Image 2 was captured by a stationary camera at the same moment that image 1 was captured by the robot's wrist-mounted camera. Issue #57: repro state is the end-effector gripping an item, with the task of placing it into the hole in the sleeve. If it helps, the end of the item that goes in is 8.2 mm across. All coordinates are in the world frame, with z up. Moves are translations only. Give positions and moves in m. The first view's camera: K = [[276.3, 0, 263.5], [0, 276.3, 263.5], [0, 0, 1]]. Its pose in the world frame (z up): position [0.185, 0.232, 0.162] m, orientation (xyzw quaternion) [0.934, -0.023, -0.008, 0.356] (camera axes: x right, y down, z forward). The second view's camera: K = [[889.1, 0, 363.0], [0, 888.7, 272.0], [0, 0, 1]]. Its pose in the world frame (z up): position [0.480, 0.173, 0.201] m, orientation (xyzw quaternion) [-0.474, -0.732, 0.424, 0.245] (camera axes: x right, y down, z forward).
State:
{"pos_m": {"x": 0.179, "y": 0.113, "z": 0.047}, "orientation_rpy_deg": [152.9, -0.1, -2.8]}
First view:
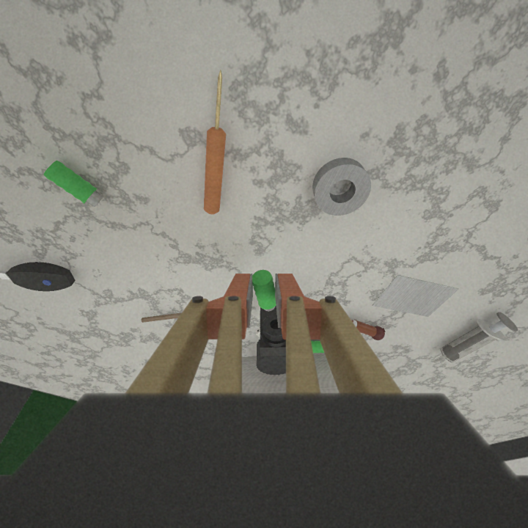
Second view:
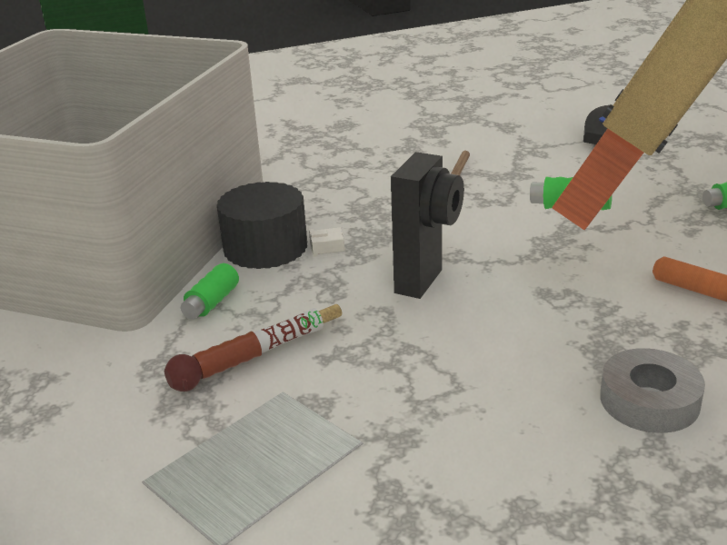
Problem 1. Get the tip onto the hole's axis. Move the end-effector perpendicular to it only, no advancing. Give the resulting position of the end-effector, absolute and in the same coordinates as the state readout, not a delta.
{"x": 0.183, "y": 0.113, "z": 0.040}
